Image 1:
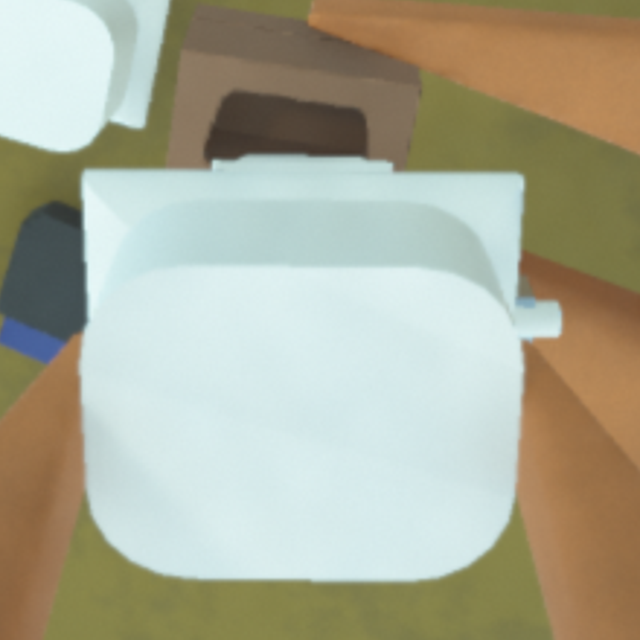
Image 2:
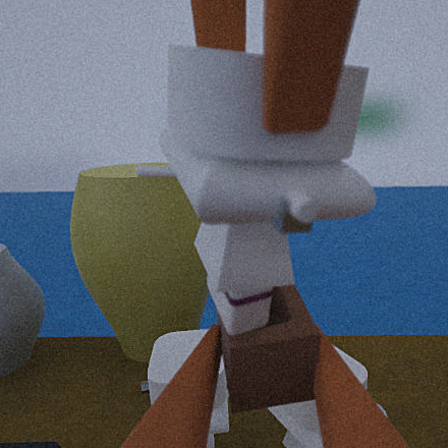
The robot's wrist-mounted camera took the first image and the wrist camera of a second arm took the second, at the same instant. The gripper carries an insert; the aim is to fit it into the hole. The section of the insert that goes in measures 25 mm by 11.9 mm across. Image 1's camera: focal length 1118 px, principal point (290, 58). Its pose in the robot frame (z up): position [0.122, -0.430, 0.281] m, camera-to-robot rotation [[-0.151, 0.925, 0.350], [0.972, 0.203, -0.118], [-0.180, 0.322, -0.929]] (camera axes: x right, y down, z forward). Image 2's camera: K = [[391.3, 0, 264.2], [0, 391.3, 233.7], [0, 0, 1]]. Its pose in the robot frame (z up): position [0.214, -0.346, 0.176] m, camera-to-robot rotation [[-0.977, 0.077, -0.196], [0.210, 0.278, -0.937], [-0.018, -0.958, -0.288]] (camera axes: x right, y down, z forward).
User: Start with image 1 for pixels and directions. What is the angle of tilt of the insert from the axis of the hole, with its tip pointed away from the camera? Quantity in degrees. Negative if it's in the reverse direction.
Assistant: +6
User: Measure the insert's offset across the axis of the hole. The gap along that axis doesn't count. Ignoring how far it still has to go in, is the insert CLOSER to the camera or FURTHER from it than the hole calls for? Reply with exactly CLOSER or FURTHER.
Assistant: FURTHER
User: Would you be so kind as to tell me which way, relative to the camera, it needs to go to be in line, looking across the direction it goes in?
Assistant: Toward the camera
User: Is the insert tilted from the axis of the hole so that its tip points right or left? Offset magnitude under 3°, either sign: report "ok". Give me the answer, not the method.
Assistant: ok
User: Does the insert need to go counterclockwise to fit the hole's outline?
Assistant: No
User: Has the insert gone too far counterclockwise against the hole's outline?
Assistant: Yes
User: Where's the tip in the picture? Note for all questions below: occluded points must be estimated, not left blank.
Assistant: (302, 190)
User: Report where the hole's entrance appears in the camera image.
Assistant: (290, 139)
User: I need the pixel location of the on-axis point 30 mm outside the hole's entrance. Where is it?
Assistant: (283, 236)
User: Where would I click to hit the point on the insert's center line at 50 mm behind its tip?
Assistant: (301, 355)
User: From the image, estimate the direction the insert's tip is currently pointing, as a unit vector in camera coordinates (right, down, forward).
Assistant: [0.01, -0.26, 0.97]
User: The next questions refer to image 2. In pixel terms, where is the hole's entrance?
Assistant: (261, 298)
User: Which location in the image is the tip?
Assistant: (236, 306)
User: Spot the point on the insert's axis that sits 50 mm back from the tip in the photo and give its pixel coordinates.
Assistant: (254, 124)
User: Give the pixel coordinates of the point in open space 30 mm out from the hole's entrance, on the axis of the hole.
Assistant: (263, 202)
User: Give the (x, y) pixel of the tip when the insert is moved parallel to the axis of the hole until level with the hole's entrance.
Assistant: (236, 308)
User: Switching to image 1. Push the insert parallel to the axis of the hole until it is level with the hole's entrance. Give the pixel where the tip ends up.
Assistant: (302, 188)
